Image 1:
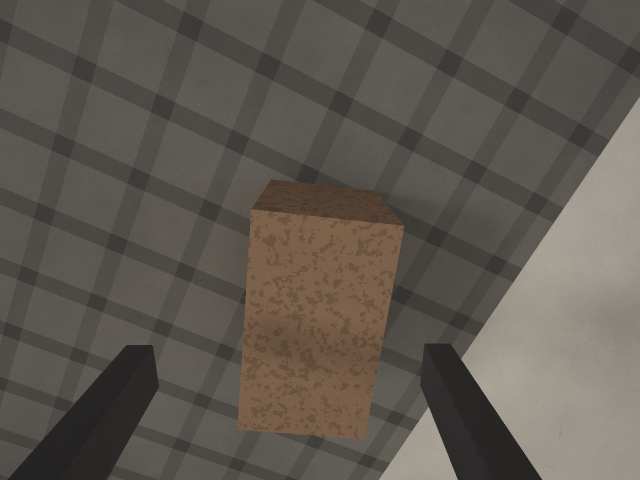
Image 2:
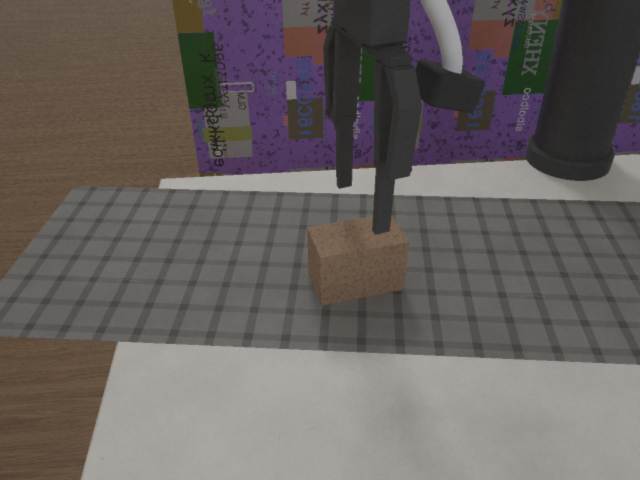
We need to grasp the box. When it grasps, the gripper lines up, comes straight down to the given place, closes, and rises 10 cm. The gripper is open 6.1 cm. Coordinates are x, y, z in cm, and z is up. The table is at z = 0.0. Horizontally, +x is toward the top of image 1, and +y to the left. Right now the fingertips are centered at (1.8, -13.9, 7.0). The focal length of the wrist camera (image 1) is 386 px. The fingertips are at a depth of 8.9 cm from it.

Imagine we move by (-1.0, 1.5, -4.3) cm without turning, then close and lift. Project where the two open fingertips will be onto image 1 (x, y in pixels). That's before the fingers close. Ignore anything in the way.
(164, 313) and (342, 312)

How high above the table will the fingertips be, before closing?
2.7 cm

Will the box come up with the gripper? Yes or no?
No
